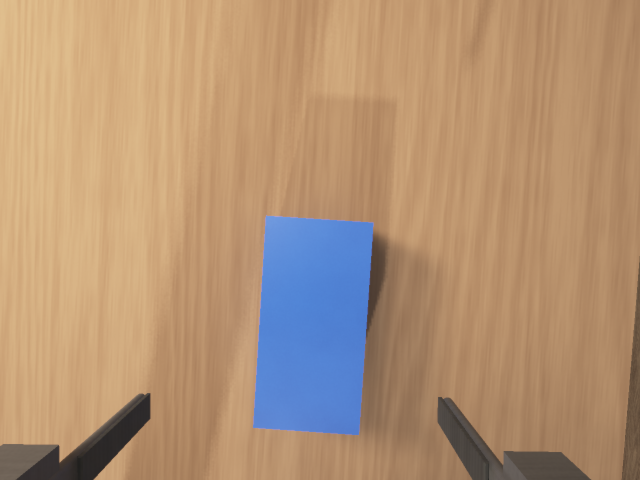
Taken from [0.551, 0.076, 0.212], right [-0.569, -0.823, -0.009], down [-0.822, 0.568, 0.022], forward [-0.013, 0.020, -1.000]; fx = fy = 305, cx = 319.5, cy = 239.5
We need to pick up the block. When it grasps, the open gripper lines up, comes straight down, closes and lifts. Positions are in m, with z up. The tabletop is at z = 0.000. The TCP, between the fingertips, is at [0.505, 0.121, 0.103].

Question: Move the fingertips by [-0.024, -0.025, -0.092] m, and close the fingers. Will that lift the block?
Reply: No

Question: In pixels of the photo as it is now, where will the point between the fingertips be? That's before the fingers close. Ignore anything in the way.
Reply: [358, 336]

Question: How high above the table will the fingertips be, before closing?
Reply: 0.010 m
